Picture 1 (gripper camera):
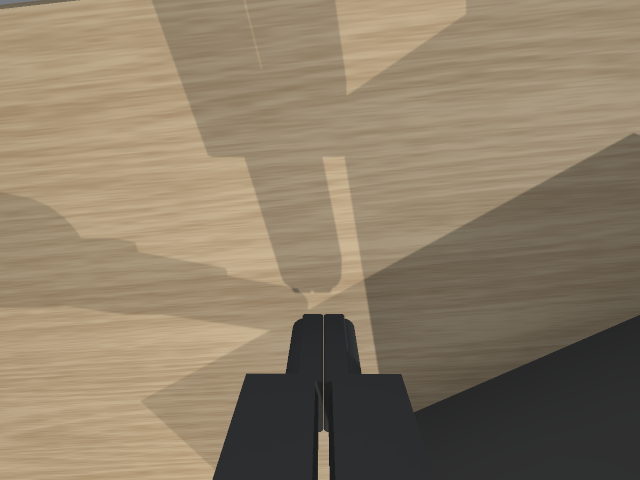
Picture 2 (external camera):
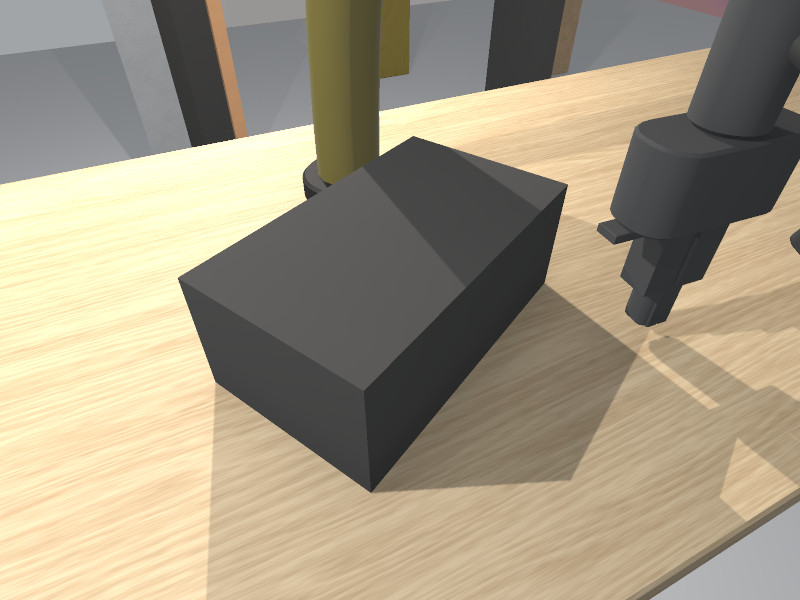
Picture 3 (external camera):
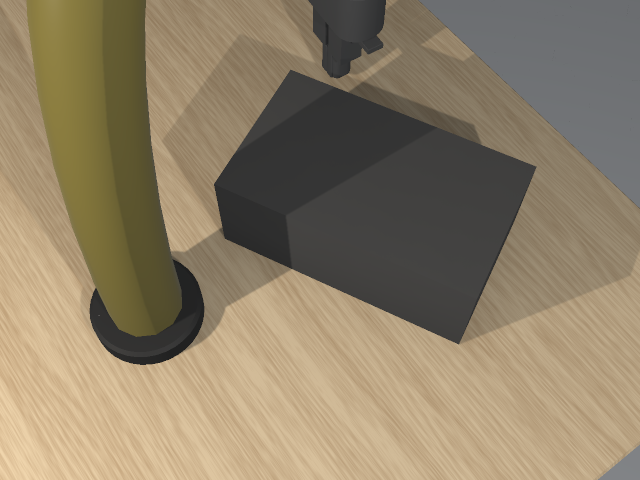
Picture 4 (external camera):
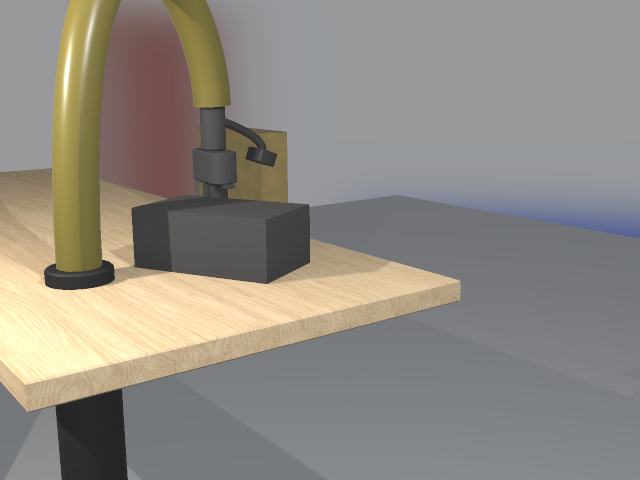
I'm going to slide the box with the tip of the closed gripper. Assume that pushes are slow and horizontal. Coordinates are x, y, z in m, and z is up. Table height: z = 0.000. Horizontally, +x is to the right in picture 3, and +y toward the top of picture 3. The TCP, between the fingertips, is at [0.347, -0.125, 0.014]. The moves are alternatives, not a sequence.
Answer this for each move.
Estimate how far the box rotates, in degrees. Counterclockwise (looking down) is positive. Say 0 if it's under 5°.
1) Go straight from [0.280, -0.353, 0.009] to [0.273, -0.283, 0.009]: -19
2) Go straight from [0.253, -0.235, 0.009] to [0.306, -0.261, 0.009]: 0
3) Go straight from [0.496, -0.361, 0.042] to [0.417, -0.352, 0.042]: -14
